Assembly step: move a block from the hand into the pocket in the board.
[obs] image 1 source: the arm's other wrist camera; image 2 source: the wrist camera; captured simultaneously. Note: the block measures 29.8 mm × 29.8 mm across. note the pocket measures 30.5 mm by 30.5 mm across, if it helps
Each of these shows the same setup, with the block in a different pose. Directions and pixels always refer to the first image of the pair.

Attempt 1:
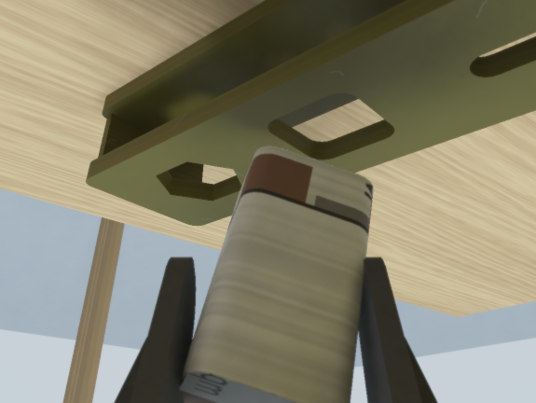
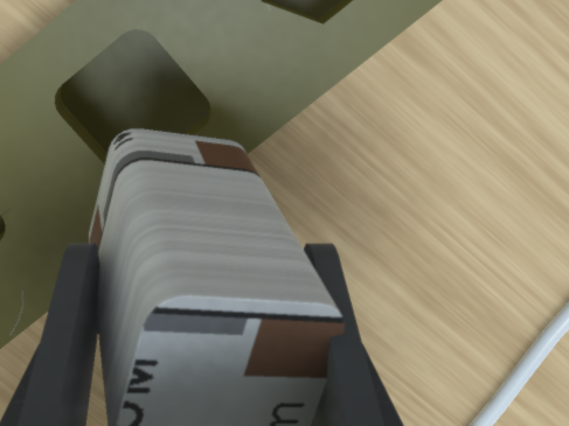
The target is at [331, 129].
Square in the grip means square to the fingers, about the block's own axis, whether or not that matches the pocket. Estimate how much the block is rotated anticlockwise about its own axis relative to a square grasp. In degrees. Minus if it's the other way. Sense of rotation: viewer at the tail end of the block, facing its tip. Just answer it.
-14
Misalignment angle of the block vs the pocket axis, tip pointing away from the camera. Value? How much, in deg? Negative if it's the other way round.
9
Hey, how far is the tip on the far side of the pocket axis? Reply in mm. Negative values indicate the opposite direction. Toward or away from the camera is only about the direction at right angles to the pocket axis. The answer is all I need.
-12.9

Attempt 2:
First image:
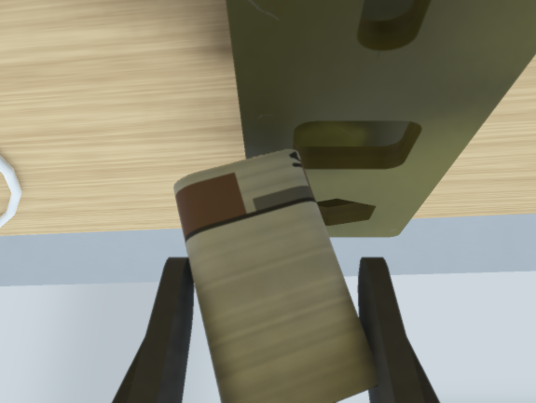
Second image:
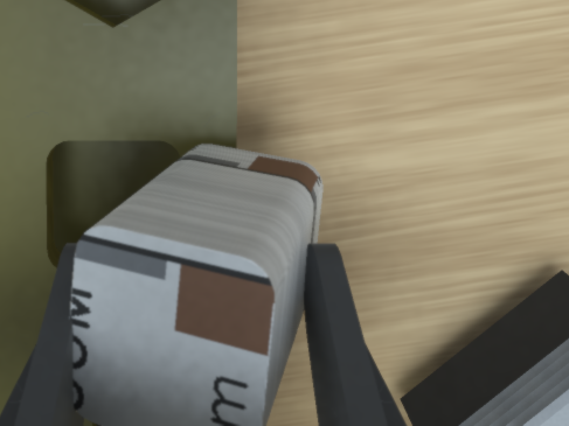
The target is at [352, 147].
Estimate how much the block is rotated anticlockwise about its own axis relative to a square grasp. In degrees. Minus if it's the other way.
-5
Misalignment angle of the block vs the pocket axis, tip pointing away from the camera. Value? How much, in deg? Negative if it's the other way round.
-1

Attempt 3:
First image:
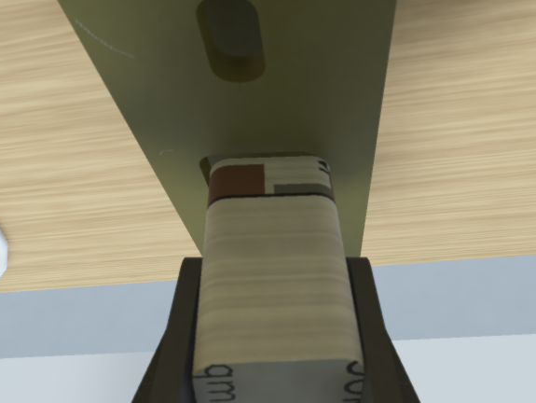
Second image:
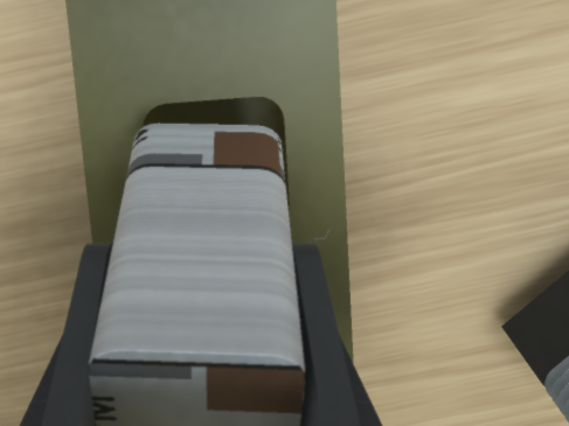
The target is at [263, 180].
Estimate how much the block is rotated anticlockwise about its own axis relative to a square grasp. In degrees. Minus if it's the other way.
0
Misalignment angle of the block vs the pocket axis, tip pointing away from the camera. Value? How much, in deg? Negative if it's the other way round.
19
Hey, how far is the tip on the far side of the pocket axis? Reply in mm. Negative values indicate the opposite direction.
-0.6

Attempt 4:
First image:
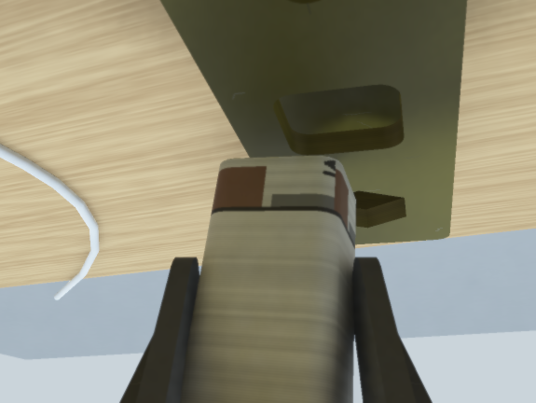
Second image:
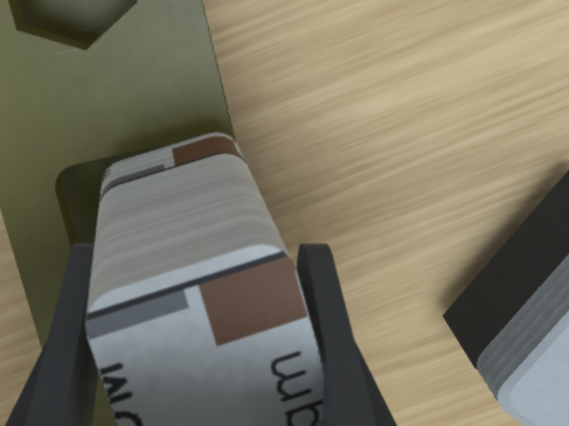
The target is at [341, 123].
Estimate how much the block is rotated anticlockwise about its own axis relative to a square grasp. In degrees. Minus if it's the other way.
16
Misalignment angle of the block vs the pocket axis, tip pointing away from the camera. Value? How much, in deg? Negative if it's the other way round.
-1
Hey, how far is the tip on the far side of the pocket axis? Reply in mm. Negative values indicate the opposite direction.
6.5
